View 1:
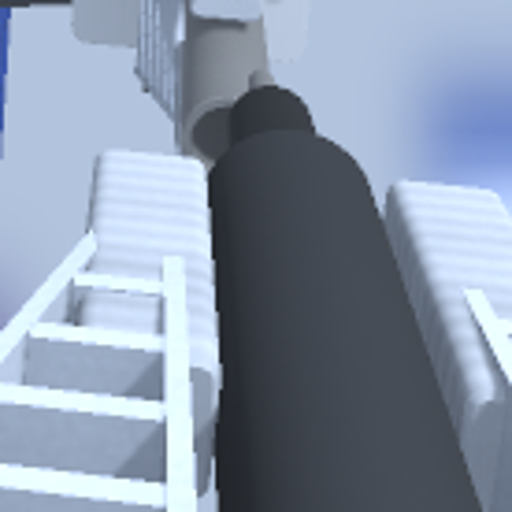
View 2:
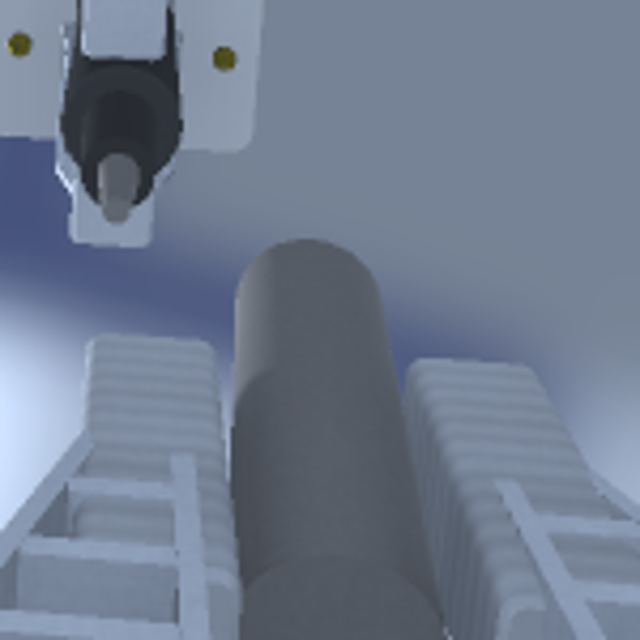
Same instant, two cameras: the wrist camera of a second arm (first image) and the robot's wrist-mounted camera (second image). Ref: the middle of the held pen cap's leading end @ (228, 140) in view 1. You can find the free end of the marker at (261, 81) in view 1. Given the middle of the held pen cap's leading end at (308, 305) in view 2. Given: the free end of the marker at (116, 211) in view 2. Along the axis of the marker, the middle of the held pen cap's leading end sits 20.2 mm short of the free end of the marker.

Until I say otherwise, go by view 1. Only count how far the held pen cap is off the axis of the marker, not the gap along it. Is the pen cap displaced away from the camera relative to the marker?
Yes
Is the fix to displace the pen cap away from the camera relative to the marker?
No
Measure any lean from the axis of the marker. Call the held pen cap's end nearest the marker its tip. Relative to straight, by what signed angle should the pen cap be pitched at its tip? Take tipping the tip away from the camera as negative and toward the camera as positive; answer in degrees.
+4°
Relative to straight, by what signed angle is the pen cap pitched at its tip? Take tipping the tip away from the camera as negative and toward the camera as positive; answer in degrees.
-4°
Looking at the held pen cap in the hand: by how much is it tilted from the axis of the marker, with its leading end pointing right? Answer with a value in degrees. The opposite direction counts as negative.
-2
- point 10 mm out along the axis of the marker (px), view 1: (254, 46)
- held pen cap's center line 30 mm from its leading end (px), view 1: (223, 37)
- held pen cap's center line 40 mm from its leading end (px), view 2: (333, 626)
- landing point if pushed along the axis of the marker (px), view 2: (284, 215)
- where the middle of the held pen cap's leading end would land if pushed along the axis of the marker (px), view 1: (238, 223)
